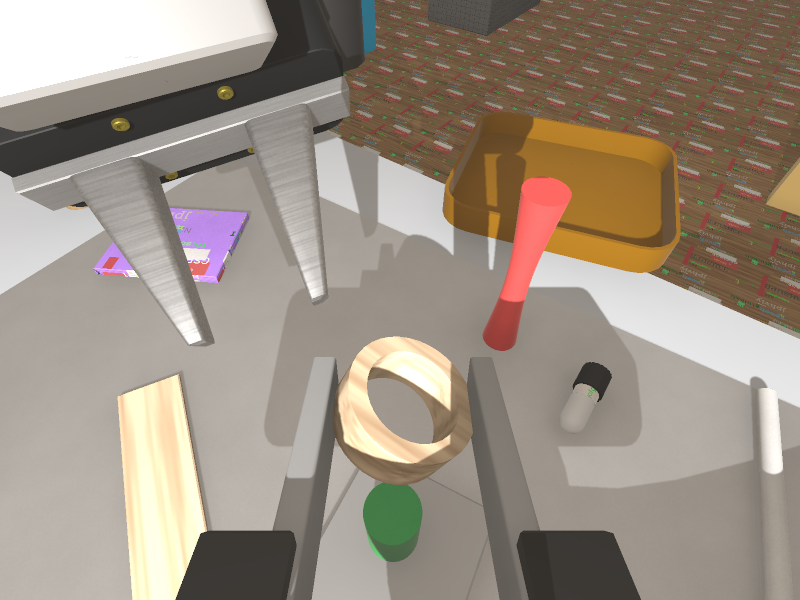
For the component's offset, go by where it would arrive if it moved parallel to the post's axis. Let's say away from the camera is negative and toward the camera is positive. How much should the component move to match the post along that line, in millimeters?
+15.3 mm
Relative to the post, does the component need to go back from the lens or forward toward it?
Forward toward the lens, 15.3 mm.
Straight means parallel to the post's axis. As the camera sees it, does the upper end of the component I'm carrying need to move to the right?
No
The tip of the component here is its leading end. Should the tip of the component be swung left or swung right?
It should be swung right.
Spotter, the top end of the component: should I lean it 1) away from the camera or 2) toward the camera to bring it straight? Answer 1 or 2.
2
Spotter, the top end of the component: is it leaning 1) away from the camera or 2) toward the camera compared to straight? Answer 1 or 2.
1
